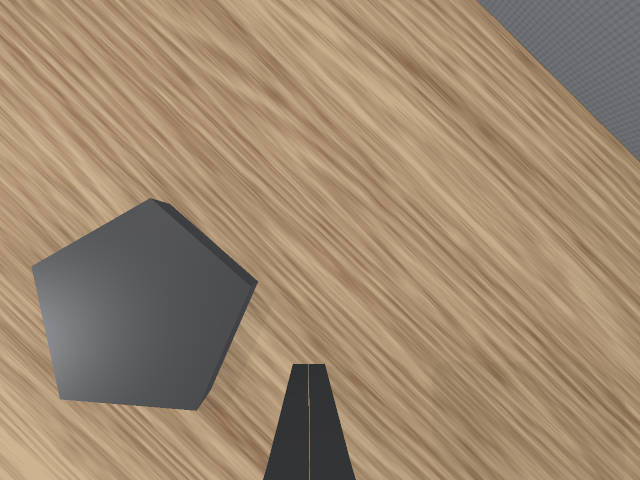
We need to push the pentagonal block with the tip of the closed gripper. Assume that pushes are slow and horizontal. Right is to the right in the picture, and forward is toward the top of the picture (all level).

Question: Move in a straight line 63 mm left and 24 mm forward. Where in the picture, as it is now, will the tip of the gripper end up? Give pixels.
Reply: [146, 310]

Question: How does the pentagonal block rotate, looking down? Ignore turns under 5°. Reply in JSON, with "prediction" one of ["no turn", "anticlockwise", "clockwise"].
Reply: {"prediction": "no turn"}

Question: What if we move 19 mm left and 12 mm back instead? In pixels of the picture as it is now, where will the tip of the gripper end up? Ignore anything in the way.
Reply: [259, 404]

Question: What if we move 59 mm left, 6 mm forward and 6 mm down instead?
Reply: [162, 355]
